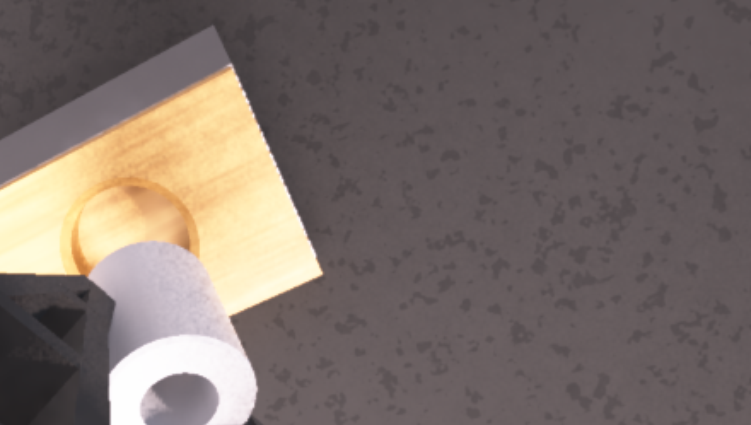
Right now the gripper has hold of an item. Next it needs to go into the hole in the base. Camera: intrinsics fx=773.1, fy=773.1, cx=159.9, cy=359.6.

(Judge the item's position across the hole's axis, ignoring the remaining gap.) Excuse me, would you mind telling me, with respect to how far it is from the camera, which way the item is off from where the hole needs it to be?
Too far from the camera
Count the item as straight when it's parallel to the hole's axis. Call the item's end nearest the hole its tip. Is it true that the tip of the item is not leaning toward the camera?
No
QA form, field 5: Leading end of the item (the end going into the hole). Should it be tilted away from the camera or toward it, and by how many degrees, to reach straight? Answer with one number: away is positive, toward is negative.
8.7°
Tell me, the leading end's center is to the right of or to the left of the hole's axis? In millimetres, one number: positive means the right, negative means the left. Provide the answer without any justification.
+6
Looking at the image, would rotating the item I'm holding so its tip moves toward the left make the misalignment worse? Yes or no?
Yes
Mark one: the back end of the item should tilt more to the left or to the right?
left
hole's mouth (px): (129, 248)
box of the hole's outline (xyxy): [69, 187, 189, 305]
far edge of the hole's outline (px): (113, 303)
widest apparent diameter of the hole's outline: 122 px
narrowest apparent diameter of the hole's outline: 117 px
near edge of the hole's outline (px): (146, 190)
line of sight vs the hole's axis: 15.6°
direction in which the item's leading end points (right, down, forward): [-0.17, -0.57, 0.80]
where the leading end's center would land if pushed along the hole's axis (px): (154, 269)
